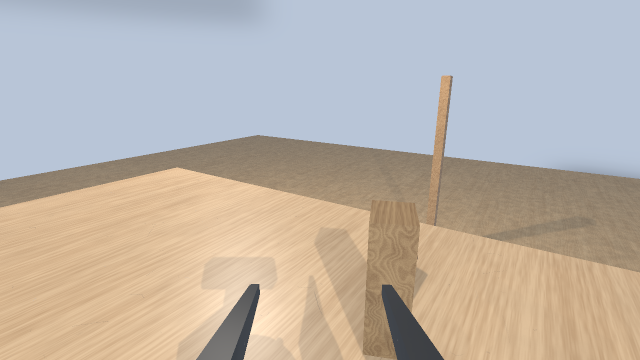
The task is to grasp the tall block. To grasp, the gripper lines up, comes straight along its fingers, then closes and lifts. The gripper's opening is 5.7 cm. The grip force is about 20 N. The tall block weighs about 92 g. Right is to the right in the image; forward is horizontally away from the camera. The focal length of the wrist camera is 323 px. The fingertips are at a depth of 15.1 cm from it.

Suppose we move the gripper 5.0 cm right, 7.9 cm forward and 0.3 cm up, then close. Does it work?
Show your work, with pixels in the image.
Open fingertips: (351, 216) and (432, 217)
Their height above the table: 10.6 cm
Way in: clear.
The fingers overlap it by 1.9 cm from their tips.
Width at the pads: 3.5 cm
Once gripped, the pads press on it about 5° from head-on.
Weight: about 92 g
Center of mass: (388, 278)
The pads can hold that.
Answer: Yes.

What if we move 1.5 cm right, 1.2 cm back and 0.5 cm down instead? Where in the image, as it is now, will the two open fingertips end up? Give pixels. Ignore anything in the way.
(290, 314) and (421, 315)

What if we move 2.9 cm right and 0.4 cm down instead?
(320, 295) and (442, 296)

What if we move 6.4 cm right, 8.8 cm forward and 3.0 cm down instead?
(367, 251) and (442, 252)

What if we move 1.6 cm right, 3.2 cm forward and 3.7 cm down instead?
(298, 309) and (394, 309)
